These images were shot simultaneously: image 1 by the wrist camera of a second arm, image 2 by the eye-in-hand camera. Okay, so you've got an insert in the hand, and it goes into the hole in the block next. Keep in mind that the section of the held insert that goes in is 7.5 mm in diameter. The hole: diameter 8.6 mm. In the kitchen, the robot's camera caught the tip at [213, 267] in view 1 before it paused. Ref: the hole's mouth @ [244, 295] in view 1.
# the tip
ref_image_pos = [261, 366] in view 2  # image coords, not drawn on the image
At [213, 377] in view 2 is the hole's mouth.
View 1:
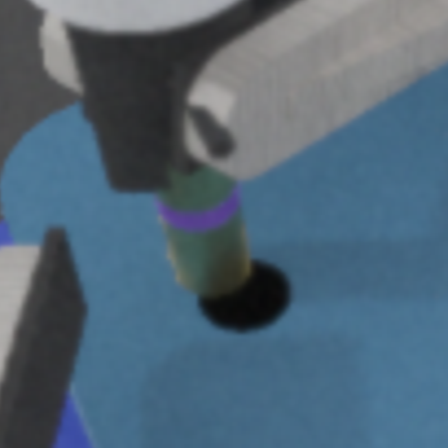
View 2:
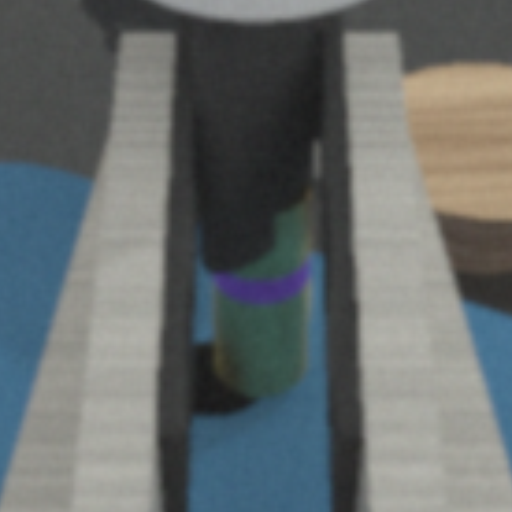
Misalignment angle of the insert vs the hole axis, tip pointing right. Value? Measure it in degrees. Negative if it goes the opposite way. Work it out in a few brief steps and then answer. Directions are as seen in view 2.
Tip at [261, 366]
30 mm back along its center line: [259, 48]
If it were straight, that would be at [255, 49]
The difference has a component of 4.4 px right
At about 14.27 px/mm, that's 4.4 / 14.27 = 0.3 mm
Its tail end leans asin(0.3 / 30) = 1° that way, so its tip points left
=> -1
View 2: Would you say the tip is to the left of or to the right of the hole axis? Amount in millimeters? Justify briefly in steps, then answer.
Tip at [261, 366], hole at [213, 377]
Gap along the axis ≈ 1.3 mm
Pushed straight in, it lands at [261, 378]
Its miss has a component of 48.4 px right
Scale that way ≈ 12.34 px/mm
Offset = 48.4 / 12.34 = 3.9 mm
=> right, 3.9 mm
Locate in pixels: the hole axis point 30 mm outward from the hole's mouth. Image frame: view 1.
[205, 61]
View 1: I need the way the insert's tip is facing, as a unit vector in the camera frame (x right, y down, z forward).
[-0.01, 0.59, 0.80]
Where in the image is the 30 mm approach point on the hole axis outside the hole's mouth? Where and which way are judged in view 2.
[199, 65]
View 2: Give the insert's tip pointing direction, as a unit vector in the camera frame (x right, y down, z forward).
[0.01, 0.82, 0.57]
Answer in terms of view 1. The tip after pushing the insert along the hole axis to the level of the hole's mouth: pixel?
[214, 276]
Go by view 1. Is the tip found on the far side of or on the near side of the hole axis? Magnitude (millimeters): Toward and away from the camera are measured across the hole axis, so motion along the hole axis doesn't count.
far side, 3.0 mm
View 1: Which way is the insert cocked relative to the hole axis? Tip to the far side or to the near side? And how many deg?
0°
